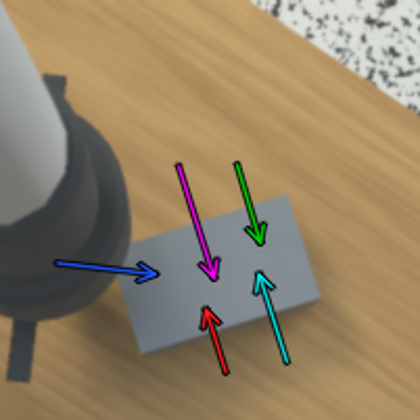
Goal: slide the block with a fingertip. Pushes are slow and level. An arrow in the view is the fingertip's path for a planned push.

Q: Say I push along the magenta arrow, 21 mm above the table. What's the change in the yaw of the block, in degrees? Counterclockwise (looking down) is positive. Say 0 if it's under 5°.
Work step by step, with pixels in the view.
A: The push goes from [178, 165] to [214, 277].
In the view, it goes mostly down.
The center of mass is at [213, 278].
The push's line passes through the center of mass.
Pushing down, through the center of mass, slides it with almost no turn.
Answer: 0
